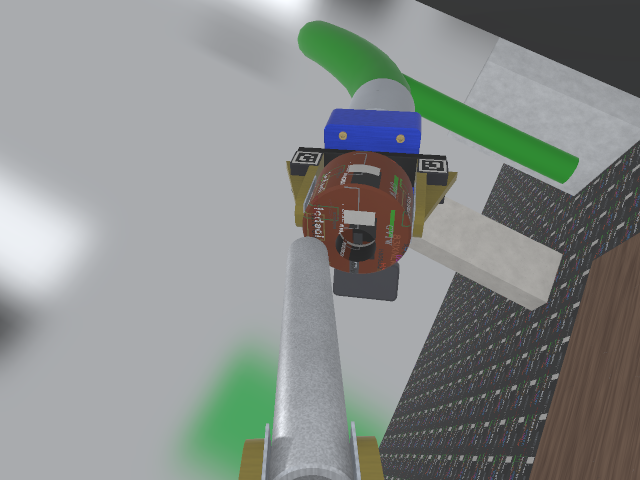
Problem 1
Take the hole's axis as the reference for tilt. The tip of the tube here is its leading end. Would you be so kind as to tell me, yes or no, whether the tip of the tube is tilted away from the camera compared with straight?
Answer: Yes
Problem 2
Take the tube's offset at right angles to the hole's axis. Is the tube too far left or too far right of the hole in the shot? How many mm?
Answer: Left, 22 mm
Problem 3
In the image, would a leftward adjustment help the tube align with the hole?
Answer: No
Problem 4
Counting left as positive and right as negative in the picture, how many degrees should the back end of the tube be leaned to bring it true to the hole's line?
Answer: 9°
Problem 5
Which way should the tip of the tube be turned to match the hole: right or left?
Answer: Right
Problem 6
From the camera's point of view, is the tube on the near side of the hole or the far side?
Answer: The far side.
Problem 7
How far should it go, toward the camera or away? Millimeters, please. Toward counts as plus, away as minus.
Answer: +5 mm
